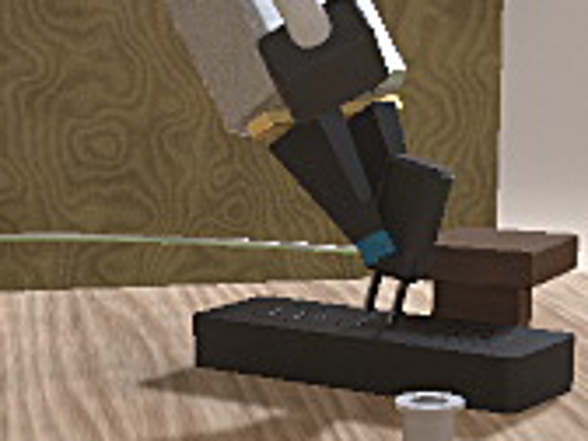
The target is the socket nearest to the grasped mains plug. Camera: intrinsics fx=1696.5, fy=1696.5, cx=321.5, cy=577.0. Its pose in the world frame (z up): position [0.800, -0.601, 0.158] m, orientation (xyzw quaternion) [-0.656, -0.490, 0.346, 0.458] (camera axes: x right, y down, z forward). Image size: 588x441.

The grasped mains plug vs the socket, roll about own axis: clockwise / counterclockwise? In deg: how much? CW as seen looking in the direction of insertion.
Hard to tell from this view: somewhere between 18° clockwise and 28° counterclockwise. A closer look or another angle would help.

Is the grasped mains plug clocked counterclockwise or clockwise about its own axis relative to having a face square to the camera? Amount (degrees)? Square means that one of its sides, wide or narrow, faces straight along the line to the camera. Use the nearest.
Can't tell exactly from this view: probably between 36° clockwise and 10° counterclockwise. I'd look again from closer, or from another side.

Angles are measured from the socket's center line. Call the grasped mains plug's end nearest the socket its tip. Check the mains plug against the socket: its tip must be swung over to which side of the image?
Right

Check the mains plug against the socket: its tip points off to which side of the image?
Left

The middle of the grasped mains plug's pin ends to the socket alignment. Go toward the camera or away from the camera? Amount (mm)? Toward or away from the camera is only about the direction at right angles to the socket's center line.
Unclear from this view: probably between 16 mm toward and 13 mm away. I'd look again from closer, or from another side.

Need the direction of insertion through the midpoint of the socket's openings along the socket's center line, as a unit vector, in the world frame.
[0.00, 0.00, -1.00]

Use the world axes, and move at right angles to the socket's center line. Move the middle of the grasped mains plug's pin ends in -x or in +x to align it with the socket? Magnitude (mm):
Unclear from this view: somewhere between 6 mm -x and 10 mm +x. I'd look again from closer, or from another side.

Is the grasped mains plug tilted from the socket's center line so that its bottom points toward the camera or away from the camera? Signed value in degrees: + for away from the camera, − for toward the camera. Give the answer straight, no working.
3

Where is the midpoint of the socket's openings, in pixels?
[376, 324]

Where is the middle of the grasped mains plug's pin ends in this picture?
[379, 317]

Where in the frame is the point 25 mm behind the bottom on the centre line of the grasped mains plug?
[396, 258]

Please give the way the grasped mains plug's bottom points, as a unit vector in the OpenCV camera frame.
[-0.25, 0.89, 0.38]

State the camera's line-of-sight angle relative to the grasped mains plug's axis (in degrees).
77

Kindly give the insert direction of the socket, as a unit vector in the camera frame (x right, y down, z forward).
[0.01, 0.94, 0.34]

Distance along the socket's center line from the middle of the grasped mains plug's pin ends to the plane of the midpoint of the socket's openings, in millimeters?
2 mm

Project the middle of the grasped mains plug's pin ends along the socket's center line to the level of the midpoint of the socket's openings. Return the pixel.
[379, 322]
